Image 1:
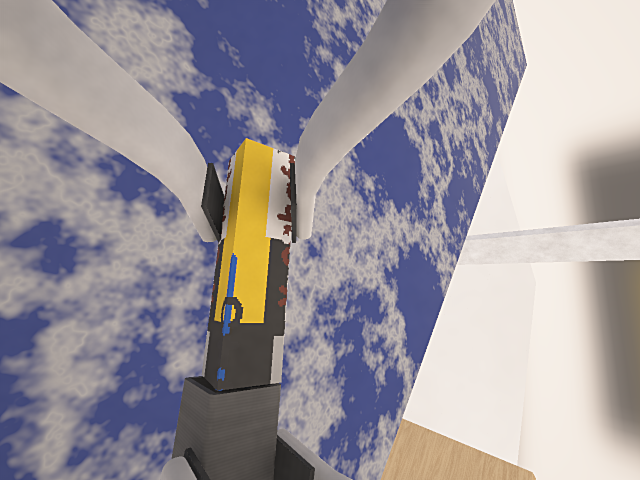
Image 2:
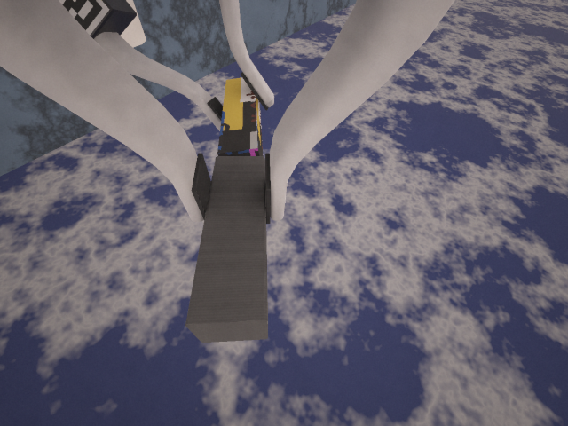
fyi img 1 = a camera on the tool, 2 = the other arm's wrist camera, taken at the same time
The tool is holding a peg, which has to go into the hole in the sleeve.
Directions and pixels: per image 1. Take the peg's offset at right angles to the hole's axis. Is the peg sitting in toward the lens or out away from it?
in
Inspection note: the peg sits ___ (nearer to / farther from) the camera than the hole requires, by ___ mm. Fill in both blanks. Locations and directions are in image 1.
Nearer to, 2.4 mm
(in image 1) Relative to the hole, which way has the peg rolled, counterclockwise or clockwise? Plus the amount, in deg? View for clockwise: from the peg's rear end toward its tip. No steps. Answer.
8° clockwise
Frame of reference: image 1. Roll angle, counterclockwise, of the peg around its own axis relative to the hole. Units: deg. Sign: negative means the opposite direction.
-8
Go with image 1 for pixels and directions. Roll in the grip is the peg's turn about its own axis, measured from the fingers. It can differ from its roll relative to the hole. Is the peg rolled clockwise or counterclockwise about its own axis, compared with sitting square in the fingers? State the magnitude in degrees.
28° counterclockwise
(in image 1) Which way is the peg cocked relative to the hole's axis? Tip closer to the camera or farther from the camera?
farther
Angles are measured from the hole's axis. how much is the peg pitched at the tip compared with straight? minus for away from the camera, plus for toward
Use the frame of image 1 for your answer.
-2°
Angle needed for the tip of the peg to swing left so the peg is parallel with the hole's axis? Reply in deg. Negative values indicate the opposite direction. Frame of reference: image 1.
1
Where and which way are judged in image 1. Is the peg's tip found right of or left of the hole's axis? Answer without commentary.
right
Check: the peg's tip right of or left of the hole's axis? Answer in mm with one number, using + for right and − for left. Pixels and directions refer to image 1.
1.5
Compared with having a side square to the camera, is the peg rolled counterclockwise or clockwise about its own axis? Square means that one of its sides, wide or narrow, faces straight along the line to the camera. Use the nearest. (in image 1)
counterclockwise
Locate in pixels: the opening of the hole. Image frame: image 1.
[232, 381]
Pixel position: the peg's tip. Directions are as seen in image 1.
[240, 378]
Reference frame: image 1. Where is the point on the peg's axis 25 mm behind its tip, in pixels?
[251, 261]
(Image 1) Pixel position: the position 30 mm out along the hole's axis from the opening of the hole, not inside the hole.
[249, 247]
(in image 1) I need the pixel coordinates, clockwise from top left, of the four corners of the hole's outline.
[190, 378], [245, 372], [275, 384], [215, 392]
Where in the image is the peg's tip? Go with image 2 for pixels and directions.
[242, 166]
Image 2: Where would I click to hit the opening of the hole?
[242, 174]
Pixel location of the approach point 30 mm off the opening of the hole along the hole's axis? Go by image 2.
[245, 126]
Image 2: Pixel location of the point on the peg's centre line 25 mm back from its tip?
[243, 124]
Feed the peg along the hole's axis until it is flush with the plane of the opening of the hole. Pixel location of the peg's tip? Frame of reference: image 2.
[242, 168]
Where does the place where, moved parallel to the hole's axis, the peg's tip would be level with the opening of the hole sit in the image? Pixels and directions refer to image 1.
[239, 383]
